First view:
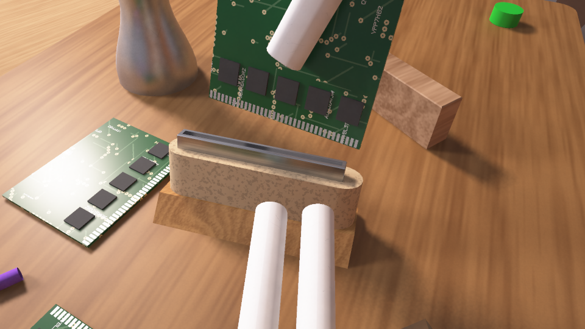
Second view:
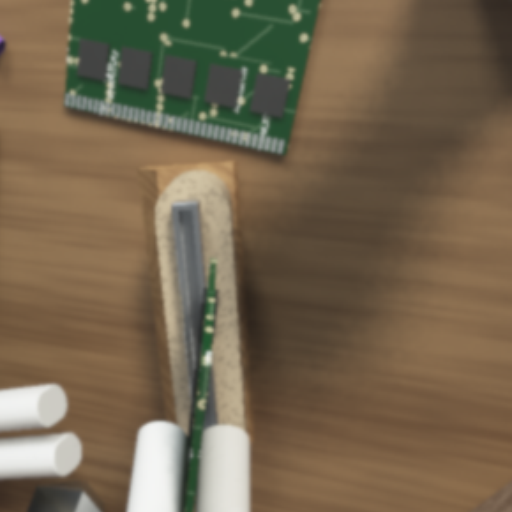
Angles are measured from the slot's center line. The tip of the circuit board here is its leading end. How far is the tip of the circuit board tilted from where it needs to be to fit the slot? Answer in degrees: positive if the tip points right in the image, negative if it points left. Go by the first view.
-4.3°
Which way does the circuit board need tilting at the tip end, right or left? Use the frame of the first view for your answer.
Right
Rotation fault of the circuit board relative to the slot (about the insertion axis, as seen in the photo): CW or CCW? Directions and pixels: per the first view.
CW
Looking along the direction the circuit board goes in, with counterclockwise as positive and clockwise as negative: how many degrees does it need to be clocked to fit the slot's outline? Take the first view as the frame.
10.7°
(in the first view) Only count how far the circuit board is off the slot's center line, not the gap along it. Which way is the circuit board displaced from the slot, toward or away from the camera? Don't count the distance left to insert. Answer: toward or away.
toward
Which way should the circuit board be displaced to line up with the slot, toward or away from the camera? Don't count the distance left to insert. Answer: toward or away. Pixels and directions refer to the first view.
away
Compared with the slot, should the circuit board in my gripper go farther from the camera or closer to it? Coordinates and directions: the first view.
It should go farther from the camera.
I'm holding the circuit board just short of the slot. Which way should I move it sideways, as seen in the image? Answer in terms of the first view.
Left.
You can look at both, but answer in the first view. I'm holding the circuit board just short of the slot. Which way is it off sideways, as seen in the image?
Right.
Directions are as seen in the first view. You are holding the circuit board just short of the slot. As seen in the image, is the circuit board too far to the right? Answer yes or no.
Yes
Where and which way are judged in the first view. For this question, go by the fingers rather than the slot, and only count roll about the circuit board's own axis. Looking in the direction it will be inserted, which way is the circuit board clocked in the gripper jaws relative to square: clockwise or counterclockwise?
Clockwise
